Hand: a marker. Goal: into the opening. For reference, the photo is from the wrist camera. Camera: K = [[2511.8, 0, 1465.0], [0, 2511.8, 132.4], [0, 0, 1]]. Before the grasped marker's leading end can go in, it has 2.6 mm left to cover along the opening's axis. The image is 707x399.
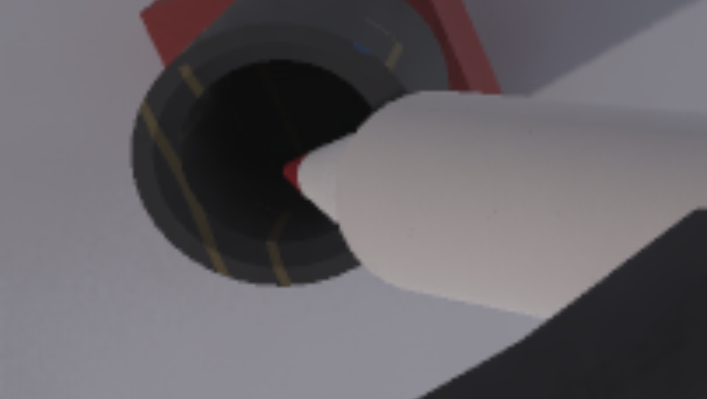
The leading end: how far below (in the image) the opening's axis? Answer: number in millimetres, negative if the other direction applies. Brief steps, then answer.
Leading end at (293, 170), opening at (281, 155)
Gap along the axis ≈ 2.6 mm
Pushed straight in, it lands at (296, 165)
Its miss has a component of 10.7 px down in the image
Scale that way ≈ 10.35 px/mm
Offset = 10.7 / 10.35 = 1.0 mm
Answer: 1.0
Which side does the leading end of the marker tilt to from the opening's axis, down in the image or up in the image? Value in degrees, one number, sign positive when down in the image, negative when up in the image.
5
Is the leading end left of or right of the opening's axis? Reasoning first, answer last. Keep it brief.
Leading end at (293, 170), opening at (281, 155)
Gap along the axis ≈ 2.6 mm
Pushed straight in, it lands at (296, 165)
Its miss has a component of 14.1 px right
Scale that way ≈ 11.54 px/mm
Offset = 14.1 / 11.54 = 1.2 mm
Answer: Right
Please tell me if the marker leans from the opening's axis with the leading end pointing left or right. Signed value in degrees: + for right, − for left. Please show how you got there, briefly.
Leading end at (293, 170)
50 mm back along its center line: (542, 206)
If it were straight, that would be at (218, 299)
The difference has a component of 322.5 px right
At about 13.91 px/mm, that's 322.5 / 13.91 = 23.2 mm
Its rear end leans asin(23.2 / 50) = 28° that way, so its leading end points left
Answer: -28
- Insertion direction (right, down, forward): [-0.32, -0.18, 0.93]
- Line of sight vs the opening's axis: 12°
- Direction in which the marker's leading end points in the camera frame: [-0.72, -0.05, 0.69]
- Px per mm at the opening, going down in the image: 10.4
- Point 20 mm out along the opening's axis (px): (254, 198)
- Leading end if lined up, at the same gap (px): (277, 160)
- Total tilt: 28°
